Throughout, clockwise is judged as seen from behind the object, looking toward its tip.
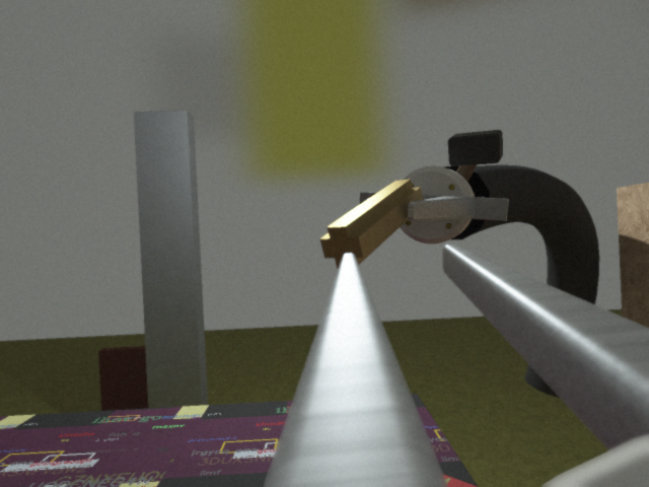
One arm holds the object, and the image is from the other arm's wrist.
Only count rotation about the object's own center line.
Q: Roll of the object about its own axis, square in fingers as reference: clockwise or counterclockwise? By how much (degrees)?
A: clockwise, 10 degrees

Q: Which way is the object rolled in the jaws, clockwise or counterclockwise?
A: clockwise
